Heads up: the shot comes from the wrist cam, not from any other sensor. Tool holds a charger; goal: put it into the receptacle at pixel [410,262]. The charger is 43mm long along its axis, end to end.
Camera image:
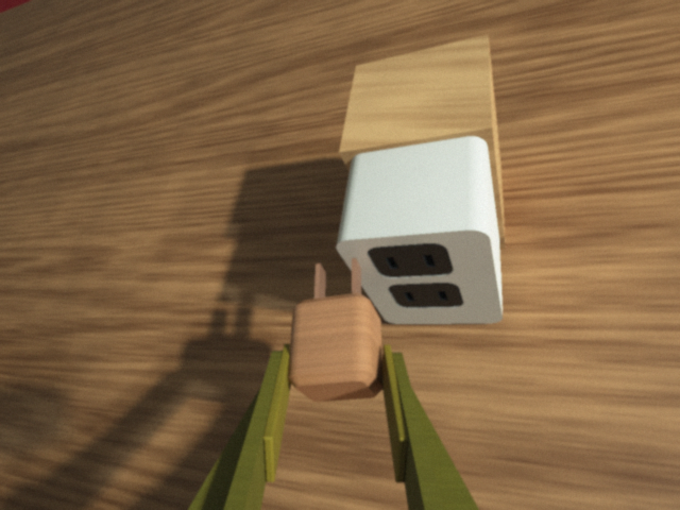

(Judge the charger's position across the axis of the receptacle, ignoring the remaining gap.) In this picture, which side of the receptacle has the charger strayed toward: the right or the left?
It has strayed toward the left.

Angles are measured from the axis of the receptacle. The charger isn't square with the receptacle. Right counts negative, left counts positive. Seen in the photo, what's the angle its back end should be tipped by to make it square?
8°

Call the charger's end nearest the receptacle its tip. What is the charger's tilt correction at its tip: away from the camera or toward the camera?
The tip needs 3° toward the camera.

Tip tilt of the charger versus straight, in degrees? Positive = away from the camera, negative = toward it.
+3°

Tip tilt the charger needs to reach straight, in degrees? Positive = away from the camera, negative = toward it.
-3°

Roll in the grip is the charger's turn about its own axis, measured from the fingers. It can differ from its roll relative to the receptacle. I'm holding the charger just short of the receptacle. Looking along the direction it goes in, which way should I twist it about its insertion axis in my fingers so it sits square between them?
Clockwise

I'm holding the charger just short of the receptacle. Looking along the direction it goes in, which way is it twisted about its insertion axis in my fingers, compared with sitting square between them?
Counterclockwise

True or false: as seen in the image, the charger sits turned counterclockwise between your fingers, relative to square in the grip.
True

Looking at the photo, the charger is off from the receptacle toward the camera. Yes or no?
No

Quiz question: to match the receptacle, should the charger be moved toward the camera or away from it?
Toward it
